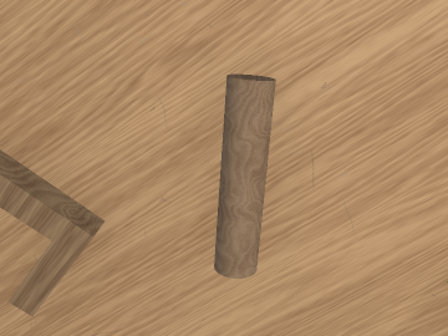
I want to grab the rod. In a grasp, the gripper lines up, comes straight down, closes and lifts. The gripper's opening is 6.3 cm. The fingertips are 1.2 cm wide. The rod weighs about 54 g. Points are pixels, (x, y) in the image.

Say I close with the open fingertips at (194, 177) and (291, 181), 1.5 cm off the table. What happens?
It's held firmly, and lifts cleanly.
